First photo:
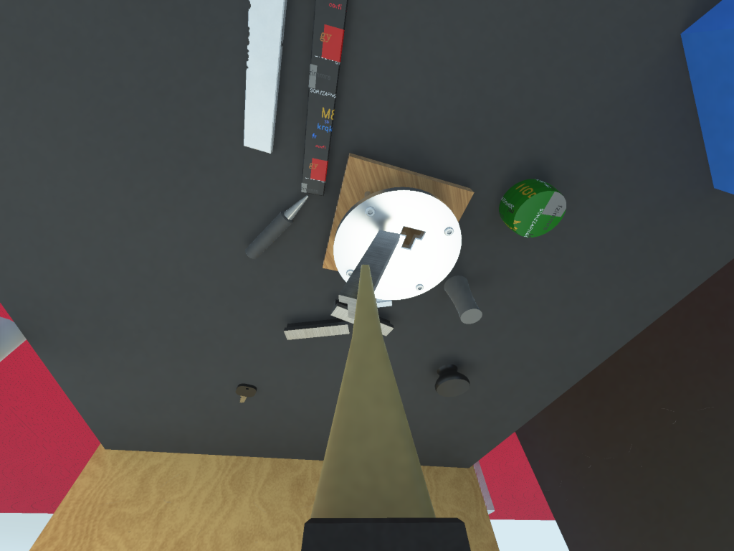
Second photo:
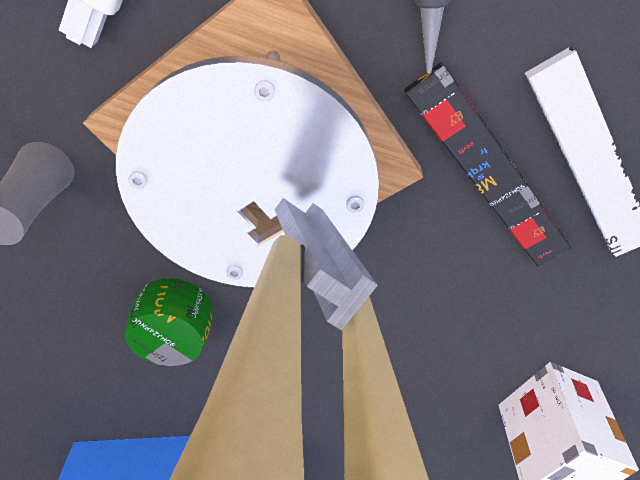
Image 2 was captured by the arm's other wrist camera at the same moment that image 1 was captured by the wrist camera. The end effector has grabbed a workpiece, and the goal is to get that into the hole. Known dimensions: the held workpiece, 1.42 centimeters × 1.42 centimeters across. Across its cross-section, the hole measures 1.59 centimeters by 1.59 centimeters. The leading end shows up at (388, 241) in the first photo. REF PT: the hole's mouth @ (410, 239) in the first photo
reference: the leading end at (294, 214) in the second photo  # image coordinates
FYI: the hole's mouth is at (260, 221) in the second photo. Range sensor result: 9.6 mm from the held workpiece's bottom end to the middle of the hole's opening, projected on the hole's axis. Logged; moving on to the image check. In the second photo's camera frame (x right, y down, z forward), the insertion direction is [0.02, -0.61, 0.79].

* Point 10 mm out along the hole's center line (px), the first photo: (412, 246)
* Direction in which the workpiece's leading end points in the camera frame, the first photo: [0.34, -0.59, 0.74]
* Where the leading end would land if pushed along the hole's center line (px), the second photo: (296, 199)
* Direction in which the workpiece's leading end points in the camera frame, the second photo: [-0.19, -0.32, 0.93]

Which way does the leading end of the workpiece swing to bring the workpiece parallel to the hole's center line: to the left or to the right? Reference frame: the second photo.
Right

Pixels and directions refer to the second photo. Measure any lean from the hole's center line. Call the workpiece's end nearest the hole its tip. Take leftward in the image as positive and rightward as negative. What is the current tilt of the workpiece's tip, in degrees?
9°
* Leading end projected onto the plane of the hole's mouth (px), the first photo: (387, 234)

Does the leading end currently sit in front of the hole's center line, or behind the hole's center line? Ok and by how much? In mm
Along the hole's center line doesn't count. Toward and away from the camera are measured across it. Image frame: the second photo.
In front, 12.3 mm

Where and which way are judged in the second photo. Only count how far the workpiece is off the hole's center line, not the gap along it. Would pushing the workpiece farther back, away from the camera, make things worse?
No

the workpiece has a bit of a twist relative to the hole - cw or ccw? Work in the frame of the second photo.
ccw

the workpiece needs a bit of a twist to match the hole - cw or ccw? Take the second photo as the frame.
cw

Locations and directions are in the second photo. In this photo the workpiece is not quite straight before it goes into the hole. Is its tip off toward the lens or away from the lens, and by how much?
Away from the lens, 20°

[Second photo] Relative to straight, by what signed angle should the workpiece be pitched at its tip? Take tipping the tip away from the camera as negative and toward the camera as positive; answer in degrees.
+20°
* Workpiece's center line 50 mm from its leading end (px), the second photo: (323, 267)

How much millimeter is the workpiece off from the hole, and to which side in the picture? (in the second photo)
11.9 mm to the right

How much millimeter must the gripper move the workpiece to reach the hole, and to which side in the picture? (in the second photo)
11.9 mm to the left
